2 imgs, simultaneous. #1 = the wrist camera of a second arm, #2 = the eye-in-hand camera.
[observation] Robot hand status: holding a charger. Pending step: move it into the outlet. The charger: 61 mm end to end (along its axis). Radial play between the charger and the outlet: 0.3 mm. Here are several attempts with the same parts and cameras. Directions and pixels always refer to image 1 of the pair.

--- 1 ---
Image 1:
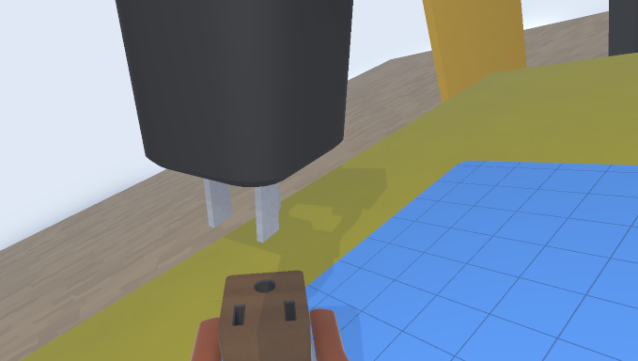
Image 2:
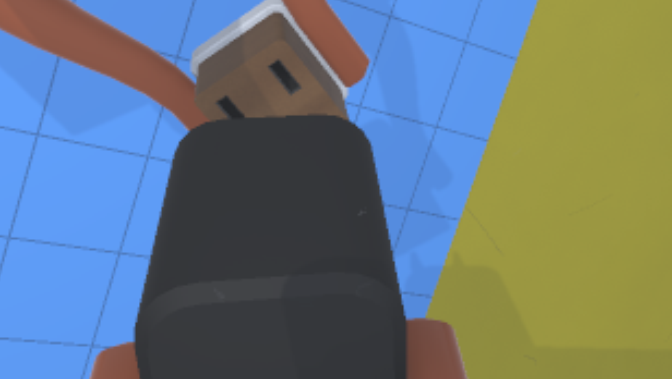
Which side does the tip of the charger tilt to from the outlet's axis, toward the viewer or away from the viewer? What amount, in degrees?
1 degree away
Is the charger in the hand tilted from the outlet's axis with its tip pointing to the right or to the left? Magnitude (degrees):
2 degrees left
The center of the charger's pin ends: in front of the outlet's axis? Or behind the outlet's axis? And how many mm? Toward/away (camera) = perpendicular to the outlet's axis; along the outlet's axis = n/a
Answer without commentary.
0.1 mm in front
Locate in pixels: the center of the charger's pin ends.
(257, 219)
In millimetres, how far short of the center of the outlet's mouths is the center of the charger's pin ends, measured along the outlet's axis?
23.6 mm

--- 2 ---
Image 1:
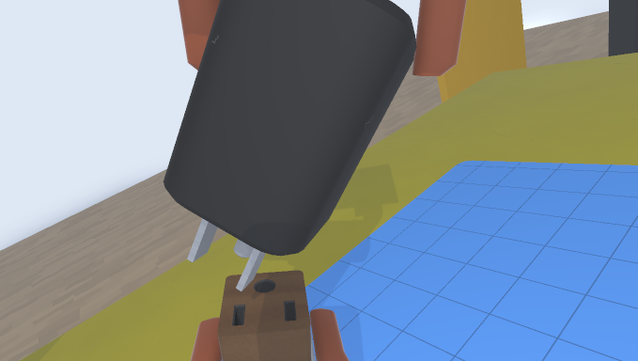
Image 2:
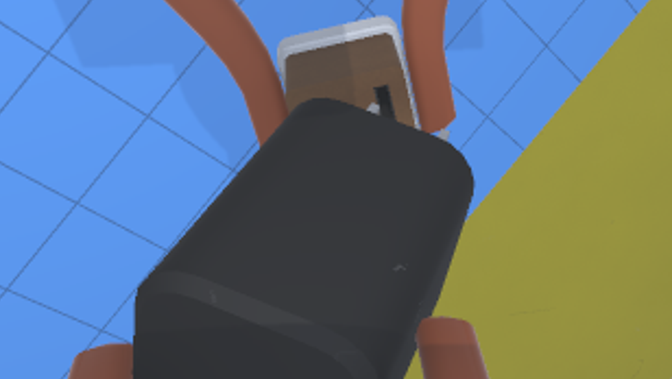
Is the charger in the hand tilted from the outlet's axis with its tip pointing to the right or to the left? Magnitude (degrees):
26 degrees left
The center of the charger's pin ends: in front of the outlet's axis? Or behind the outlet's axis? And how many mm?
0.5 mm in front
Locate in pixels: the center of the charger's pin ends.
(231, 262)
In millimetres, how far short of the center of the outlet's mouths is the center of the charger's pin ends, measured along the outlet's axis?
13.2 mm
